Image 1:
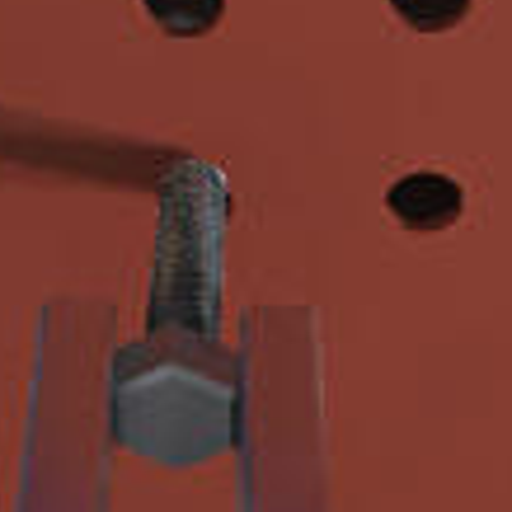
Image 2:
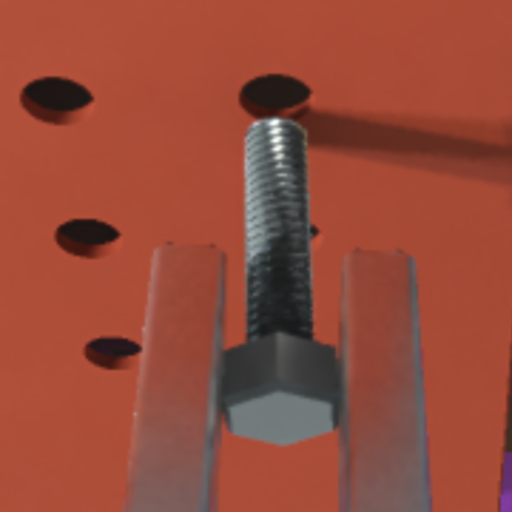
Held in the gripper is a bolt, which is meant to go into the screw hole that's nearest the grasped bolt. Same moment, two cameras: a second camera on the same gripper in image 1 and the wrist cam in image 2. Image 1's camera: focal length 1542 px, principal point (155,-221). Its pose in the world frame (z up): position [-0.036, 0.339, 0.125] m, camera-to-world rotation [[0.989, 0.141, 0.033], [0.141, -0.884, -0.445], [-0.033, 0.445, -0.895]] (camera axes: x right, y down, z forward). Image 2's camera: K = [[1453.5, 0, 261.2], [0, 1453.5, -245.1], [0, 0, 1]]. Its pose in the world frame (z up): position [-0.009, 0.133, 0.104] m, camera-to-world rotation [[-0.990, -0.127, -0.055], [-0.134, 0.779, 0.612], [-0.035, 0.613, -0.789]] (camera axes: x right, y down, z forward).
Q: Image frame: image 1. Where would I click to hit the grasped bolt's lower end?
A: (194,184)

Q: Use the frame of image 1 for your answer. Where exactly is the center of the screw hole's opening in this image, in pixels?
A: (194,206)

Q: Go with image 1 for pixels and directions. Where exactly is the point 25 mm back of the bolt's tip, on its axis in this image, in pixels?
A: (176,399)

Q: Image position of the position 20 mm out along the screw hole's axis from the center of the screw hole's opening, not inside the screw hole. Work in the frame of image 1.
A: (191,380)

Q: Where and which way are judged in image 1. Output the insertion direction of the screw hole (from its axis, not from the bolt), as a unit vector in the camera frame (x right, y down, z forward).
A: [0.03, -0.44, 0.90]

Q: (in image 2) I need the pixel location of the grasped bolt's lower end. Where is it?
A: (276,134)

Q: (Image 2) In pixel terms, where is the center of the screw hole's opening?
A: (276,98)

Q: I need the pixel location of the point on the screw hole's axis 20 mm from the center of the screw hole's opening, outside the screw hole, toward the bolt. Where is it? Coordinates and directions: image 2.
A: (269,290)

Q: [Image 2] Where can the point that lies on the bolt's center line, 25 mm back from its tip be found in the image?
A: (280,390)

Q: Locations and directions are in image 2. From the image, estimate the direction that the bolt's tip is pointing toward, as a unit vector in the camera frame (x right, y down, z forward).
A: [-0.01, -0.64, 0.76]

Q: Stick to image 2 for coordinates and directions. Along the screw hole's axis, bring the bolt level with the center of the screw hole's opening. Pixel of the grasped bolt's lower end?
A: (276,123)

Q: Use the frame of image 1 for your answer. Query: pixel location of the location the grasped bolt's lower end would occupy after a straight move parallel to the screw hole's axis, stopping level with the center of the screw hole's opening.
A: (194,175)

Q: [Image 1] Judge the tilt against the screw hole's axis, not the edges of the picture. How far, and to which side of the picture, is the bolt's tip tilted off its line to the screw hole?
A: 2.5° to the right

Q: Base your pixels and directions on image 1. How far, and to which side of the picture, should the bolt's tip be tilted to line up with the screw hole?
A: 2.5° to the left

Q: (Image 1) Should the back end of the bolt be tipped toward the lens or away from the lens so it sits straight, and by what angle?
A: Away from the lens, 2.3°

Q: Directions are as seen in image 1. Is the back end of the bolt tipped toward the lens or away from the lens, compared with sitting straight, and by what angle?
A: Toward the lens, 2.3°

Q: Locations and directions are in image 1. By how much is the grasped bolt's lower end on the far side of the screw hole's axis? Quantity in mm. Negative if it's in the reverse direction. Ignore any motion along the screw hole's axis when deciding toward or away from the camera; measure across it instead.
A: -3.7
